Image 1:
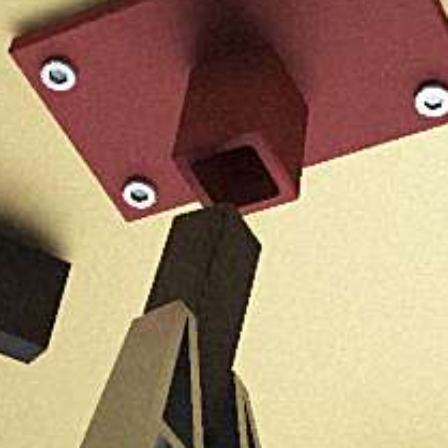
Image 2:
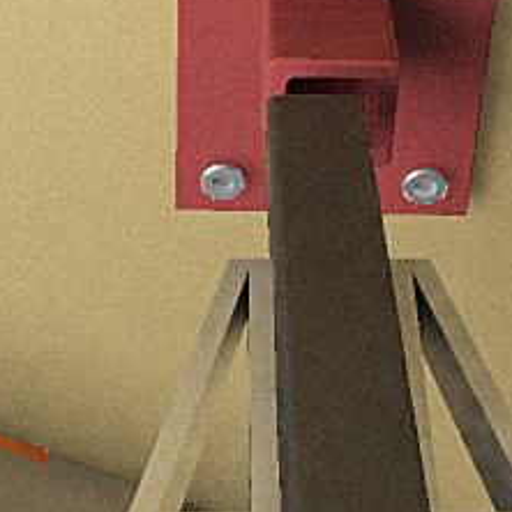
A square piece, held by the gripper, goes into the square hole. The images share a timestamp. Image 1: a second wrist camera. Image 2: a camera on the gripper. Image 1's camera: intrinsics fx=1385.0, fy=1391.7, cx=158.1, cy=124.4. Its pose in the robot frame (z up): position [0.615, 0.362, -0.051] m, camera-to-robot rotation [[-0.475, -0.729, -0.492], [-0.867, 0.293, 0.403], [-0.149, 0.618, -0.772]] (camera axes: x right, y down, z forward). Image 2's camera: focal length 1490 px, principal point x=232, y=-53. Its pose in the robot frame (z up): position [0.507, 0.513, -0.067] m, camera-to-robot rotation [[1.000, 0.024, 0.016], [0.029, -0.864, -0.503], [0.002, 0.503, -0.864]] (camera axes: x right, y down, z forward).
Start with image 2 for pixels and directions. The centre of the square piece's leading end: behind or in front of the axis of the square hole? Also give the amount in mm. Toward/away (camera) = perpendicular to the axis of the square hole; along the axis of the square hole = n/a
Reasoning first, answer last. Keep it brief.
Image 2: leading end at x=314, y=136, square hole at x=330, y=115
Image 1: leading end at x=217, y=233, square hole at x=235, y=179
Let g be the gap along the axis, d the offset away from image 2's camera, and s the offset to the right in image 2
s ≈ -1.8 mm
In image 2 it looks 1.7 mm out along the axis: 0.6 g + 0.8 d + 0.01 s = 1.7
In image 1 it looks 7.0 mm out along the axis: 0.66 g - 0.5 d - 0.57 s = 7.0
Solving: g = 6.8 mm, d = -3.0 mm
So: in front, 3.0 mm
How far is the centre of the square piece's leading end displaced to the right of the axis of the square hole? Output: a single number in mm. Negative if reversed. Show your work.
Leading end at x=314, y=136, square hole at x=330, y=115
Gap along the axis ≈ 6.8 mm
Pushed straight in, it lands at x=310, y=92
Its miss has a component of 18.2 px to the left
Scale that way ≈ 10.39 px/mm
Offset = 18.2 / 10.39 = 1.8 mm
So: -1.8
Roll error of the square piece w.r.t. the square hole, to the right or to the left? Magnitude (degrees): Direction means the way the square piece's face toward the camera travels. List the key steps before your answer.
Across its leading end, its midline runs from x=265, y=136 to x=362, y=136
Matched to the square hole, that would run from x=265, y=135 to x=362, y=137
So it's rolled about 2° to the left
So: left, 2°
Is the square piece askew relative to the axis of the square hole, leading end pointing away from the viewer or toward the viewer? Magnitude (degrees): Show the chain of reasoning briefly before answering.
If it were straight, the square piece would be seen about 38° from end-on
It's seen about 32° from end-on
Its rear end leans 38 - 32 = 6° toward the viewer, so its leading end points away from the viewer
So: away, 6°
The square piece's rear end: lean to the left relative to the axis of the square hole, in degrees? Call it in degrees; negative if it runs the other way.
-1
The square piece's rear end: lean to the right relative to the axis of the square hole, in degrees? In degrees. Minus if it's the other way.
1
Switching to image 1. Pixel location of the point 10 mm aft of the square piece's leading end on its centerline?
x=200, y=292
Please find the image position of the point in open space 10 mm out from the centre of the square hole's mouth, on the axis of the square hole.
x=226, y=233
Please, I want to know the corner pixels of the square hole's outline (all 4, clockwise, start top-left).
x=186, y=163, x=251, y=142, x=283, y=194, x=219, y=214
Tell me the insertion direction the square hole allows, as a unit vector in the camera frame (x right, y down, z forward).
[0.15, -0.62, 0.77]
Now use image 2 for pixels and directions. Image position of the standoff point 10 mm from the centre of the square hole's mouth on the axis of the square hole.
x=337, y=181
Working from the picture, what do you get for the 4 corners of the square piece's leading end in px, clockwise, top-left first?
x=266, y=94, x=364, y=94, x=360, y=176, x=265, y=176
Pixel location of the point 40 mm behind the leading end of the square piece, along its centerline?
x=346, y=452
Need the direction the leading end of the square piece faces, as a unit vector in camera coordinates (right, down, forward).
[0.00, -0.42, 0.91]
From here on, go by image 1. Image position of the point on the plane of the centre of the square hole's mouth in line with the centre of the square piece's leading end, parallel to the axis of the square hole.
x=223, y=196
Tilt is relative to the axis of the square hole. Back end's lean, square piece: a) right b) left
b
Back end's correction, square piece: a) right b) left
a
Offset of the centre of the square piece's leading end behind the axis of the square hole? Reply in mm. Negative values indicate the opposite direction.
3.3
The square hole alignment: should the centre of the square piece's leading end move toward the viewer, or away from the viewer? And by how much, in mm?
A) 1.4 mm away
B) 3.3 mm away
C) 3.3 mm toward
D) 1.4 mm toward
C
